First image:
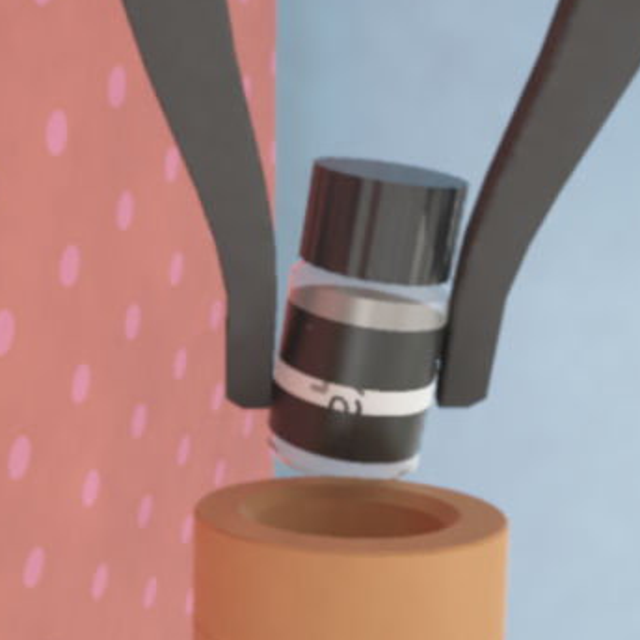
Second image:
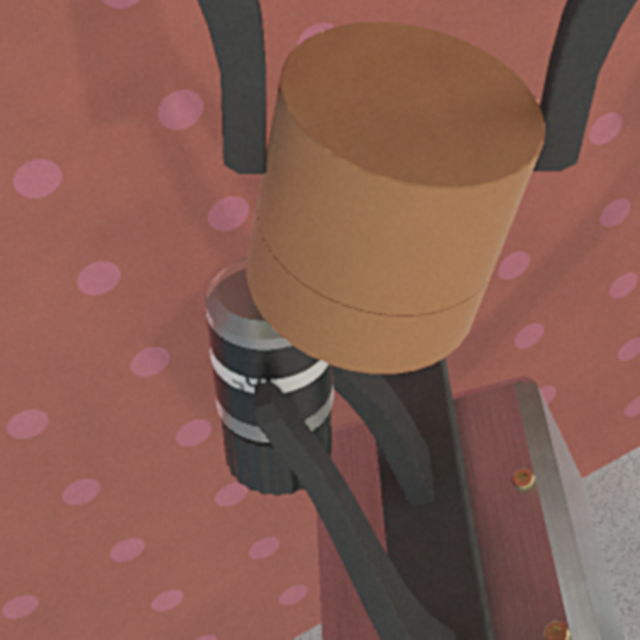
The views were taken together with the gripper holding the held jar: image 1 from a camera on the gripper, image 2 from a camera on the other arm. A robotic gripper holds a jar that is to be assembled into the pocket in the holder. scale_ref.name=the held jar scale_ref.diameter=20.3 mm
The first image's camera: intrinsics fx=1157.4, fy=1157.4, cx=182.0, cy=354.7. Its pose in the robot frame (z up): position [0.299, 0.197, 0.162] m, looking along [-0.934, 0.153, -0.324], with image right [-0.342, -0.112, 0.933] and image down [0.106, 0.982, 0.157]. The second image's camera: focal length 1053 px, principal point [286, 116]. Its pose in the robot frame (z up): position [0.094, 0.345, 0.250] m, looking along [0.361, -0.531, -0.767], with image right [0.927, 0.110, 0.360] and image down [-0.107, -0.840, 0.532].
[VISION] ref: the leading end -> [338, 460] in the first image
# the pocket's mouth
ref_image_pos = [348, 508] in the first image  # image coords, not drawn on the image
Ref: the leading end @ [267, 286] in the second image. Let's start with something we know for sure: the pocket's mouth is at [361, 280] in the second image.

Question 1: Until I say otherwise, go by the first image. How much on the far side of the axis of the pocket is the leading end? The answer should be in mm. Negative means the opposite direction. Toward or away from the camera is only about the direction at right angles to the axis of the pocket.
+14.9

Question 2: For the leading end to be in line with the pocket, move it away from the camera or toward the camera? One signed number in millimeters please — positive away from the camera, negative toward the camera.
-14.9

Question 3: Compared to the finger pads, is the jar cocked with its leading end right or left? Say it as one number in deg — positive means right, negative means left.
-8

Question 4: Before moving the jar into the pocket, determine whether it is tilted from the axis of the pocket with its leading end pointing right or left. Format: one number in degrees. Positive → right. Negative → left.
-8

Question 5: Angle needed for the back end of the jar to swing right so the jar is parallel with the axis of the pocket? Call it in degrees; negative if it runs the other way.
-8

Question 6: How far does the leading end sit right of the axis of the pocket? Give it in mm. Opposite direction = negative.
-1.4

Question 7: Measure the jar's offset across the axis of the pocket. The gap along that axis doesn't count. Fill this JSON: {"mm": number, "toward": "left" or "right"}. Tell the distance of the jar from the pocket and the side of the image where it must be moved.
{"mm": 1.4, "toward": "right"}

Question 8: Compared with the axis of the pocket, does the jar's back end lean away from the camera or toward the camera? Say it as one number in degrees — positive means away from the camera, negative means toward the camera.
-10

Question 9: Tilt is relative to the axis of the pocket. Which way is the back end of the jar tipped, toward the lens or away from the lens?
Toward the lens
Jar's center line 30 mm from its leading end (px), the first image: [378, 241]
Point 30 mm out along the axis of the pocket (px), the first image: [354, 260]
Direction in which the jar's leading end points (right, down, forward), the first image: [-0.13, 0.94, 0.30]
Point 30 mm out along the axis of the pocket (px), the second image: [328, 394]
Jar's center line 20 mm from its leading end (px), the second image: [273, 375]
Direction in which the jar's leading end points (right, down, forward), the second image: [-0.04, -0.85, -0.52]
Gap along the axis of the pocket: 2.8 mm
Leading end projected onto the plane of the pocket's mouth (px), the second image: [269, 274]
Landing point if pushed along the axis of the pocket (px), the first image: [337, 481]
